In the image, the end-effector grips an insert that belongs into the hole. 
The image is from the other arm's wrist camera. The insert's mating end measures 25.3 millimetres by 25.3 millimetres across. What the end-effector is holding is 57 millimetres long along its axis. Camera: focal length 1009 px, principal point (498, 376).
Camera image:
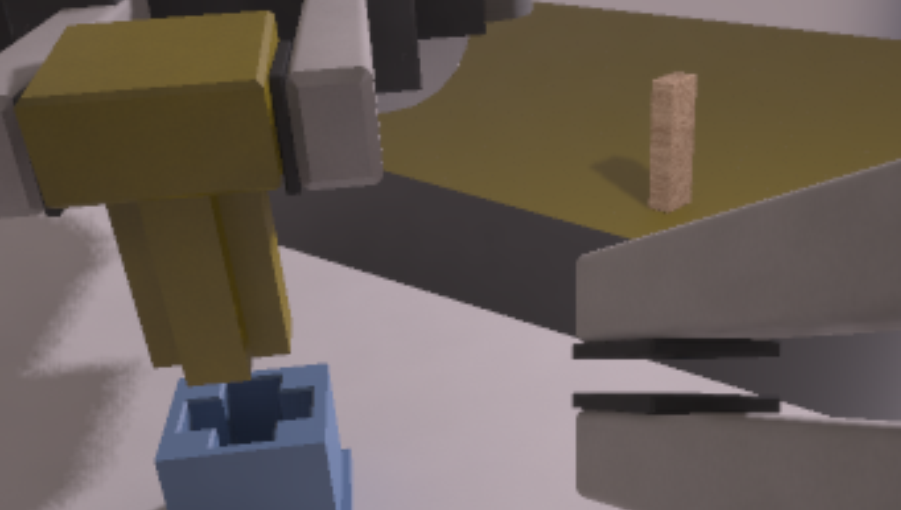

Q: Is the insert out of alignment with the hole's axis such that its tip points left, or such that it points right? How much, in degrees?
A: 1.2° right
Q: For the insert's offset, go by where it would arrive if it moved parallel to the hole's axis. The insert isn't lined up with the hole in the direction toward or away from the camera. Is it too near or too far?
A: Too near
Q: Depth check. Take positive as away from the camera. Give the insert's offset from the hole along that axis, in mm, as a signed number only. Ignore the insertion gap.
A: -3.8
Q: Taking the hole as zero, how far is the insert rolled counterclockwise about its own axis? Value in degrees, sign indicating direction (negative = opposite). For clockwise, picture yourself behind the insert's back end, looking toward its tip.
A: 0.0
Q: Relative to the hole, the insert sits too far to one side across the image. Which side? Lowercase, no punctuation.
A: left
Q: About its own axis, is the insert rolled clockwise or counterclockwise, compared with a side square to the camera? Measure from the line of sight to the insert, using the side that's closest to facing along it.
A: clockwise
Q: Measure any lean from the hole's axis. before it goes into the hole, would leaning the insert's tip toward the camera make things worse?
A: no
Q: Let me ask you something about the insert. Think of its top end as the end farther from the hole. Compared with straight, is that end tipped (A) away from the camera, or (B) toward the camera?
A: B
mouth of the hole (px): (247, 408)
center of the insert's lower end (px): (224, 344)
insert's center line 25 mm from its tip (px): (197, 228)
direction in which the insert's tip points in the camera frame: [0.03, 0.80, 0.60]
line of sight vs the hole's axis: 60.4°
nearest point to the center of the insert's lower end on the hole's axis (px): (232, 334)
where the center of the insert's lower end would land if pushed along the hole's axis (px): (240, 419)
